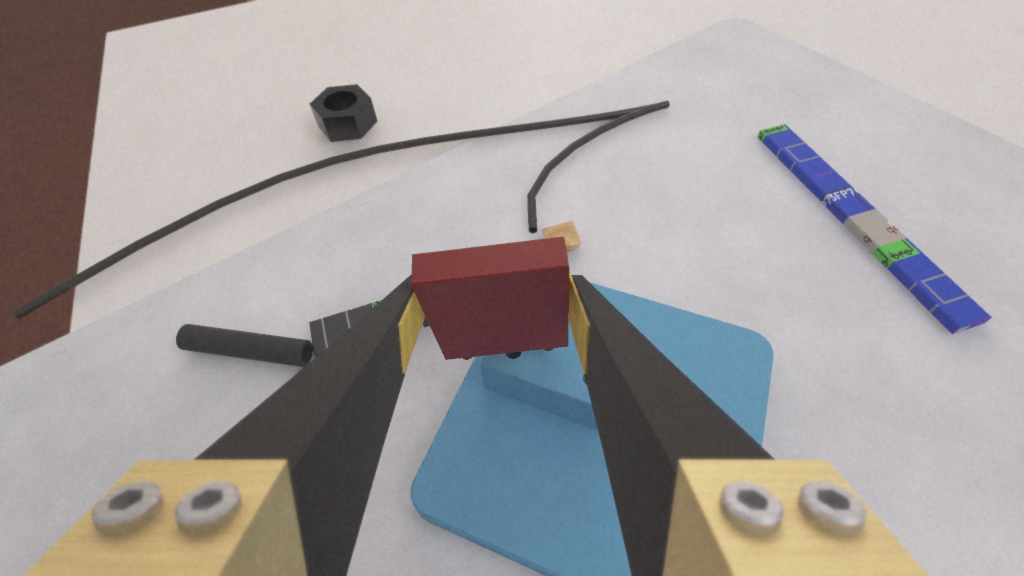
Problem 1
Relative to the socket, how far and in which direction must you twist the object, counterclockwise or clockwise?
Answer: Twist it 26° clockwise.
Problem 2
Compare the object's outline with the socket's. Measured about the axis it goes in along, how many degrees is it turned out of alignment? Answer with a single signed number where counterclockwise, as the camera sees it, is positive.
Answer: +26 degrees
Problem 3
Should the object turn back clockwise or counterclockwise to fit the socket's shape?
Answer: clockwise
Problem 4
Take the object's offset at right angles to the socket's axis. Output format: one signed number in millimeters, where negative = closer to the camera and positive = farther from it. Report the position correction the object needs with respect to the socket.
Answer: -5
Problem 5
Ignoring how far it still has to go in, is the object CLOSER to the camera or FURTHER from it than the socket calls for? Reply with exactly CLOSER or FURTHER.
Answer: FURTHER
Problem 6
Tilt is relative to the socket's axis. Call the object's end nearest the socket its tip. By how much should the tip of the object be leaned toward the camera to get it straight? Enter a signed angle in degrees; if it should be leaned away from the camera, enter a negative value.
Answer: 4°
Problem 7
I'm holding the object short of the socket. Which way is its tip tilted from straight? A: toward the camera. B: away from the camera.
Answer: B
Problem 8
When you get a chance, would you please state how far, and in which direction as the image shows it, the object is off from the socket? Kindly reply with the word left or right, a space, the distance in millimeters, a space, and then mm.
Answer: left 16 mm
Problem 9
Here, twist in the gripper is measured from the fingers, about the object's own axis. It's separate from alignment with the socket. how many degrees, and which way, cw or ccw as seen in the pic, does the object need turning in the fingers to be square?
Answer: 4° cw
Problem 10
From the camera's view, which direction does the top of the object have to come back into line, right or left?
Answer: Right
